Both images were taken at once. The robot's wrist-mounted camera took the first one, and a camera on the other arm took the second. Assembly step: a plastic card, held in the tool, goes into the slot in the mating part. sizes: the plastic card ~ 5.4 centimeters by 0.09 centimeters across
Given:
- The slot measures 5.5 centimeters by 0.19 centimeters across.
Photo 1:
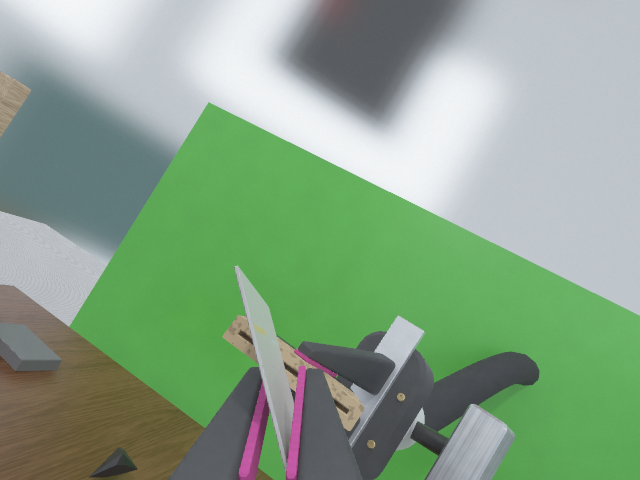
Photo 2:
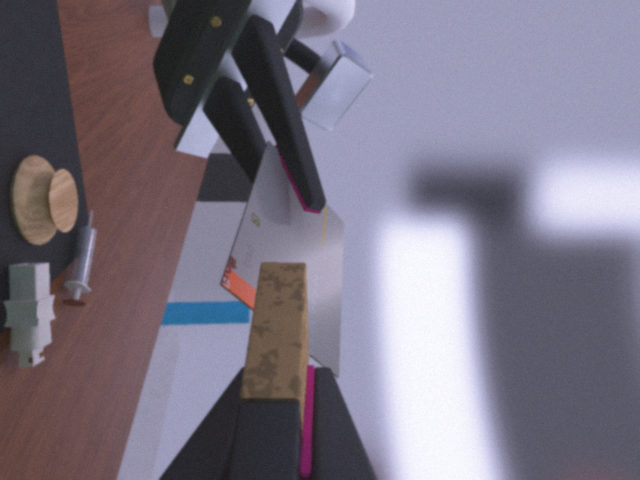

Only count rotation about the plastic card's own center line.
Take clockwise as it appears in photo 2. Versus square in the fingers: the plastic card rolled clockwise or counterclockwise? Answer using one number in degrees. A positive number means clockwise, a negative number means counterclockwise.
18
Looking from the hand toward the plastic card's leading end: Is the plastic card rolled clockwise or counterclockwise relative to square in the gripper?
Counterclockwise
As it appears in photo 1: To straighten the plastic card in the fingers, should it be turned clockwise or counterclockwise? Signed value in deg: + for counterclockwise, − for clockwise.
-18
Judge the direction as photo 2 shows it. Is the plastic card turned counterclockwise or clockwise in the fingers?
Clockwise
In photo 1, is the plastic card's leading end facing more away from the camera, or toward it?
Away
